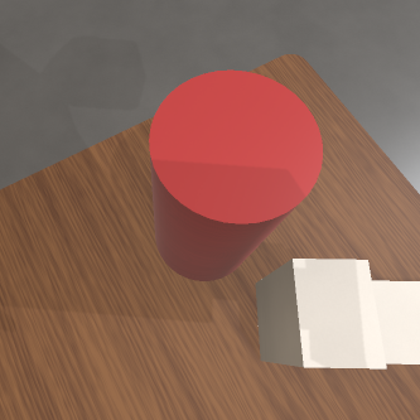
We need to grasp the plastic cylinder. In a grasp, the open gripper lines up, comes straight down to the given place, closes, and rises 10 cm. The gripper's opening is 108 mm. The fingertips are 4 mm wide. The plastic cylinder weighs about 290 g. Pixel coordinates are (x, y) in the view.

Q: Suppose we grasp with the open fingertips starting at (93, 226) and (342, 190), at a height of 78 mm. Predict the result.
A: It's held firmly, and lifts cleanly.
